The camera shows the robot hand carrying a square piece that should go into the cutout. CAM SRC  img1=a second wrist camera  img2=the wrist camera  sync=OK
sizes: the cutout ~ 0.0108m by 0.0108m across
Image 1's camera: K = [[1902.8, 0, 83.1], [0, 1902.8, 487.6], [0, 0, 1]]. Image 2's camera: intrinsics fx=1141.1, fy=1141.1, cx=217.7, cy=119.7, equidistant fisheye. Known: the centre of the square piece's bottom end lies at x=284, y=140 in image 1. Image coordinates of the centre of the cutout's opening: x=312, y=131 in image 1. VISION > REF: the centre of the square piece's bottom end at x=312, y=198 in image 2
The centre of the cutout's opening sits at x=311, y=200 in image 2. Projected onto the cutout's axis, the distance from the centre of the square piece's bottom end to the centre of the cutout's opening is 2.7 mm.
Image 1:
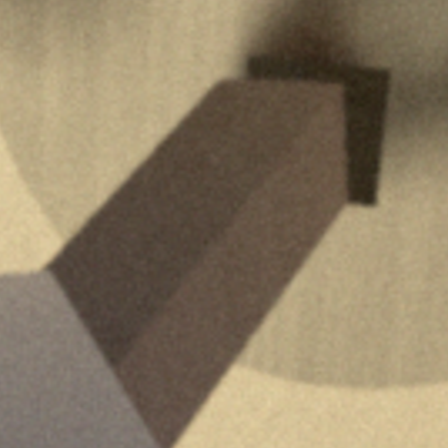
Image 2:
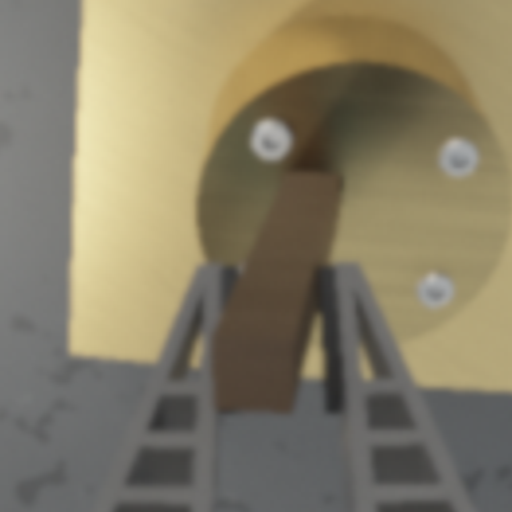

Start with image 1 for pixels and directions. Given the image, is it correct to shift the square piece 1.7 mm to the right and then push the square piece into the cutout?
No. Tilt the square piece's tail end 8 deg to the right and 7 deg toward the top of the picture, pivoting on its tip. Turn it 6 deg clockwise, as seen from its tail end. Then make that move, and guide it straight in.
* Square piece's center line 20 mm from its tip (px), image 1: x=186, y=260
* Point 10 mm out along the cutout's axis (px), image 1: x=287, y=172
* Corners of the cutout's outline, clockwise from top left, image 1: x=248, y=54, x=391, y=69, x=376, y=208, x=238, y=191
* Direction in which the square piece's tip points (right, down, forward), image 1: [0.40, -0.54, 0.74]
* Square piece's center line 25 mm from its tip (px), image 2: x=298, y=241
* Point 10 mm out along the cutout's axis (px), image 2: x=313, y=224
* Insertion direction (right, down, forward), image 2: [0.05, -0.34, 0.94]
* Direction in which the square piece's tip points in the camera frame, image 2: [0.17, -0.20, 0.96]
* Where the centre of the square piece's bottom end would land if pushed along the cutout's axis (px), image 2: x=312, y=192
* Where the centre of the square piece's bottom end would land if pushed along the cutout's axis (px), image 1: x=290, y=130
